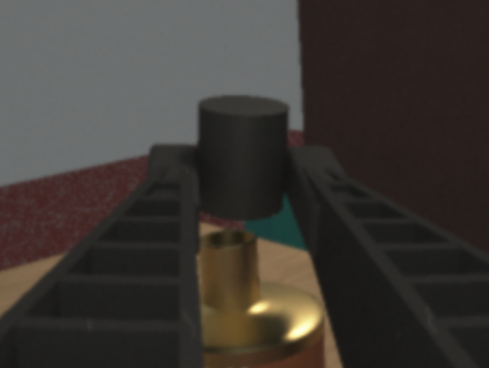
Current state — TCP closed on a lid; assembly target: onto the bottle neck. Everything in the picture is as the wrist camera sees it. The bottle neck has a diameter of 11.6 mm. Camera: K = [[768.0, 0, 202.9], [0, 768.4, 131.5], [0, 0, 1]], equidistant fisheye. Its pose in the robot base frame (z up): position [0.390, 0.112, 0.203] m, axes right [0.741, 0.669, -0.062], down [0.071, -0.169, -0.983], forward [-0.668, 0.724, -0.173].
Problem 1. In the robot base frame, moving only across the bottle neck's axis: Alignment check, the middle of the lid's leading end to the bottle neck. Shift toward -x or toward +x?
+x
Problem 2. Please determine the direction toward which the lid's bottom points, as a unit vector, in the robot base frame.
[-0.12, 0.00, -0.99]
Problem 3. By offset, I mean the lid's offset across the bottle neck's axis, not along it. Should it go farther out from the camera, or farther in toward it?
Farther in toward the camera, 7.3 mm.
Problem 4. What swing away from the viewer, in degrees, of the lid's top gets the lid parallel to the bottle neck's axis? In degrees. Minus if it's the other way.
5
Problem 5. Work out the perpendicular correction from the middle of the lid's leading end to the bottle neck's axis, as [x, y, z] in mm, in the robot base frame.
[2.7, -7.3, 0.0]
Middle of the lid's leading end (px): (239, 205)
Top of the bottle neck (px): (227, 237)
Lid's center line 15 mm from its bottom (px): (242, 133)
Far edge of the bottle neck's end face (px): (227, 229)
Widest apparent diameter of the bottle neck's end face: 59 px
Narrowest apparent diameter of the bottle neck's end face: 18 px
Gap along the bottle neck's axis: 4.4 mm
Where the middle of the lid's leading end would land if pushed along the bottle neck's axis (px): (240, 226)
